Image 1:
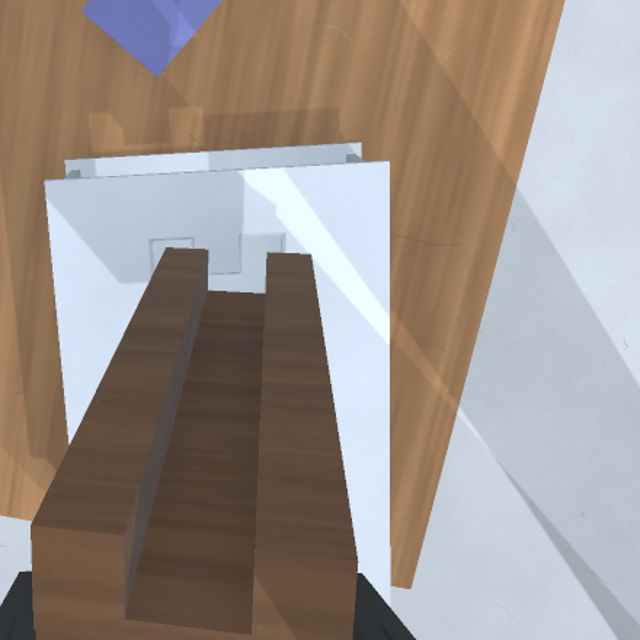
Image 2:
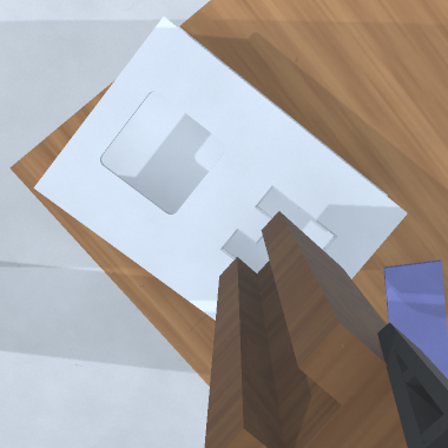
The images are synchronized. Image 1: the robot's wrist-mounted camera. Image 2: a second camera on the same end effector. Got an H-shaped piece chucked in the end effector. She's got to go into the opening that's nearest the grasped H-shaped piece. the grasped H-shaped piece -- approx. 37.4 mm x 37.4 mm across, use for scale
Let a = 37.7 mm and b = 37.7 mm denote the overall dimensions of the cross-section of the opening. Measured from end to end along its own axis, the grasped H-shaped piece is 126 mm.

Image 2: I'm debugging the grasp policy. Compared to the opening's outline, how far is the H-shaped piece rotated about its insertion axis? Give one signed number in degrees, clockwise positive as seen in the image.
4°
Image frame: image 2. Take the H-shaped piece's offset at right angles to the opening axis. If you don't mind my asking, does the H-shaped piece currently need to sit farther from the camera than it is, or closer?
closer
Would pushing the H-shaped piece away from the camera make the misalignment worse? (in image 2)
Yes
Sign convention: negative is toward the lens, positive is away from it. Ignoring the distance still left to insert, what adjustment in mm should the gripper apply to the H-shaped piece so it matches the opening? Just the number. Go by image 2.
-4.9
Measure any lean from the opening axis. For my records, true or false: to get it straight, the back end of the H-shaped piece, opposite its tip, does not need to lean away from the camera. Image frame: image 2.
False
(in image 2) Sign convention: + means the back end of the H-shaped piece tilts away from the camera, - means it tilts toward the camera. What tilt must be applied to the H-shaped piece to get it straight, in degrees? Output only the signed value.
+4
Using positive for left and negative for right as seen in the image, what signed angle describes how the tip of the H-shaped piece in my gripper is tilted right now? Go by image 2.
4°
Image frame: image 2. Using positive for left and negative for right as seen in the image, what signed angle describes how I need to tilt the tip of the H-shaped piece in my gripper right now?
-4°
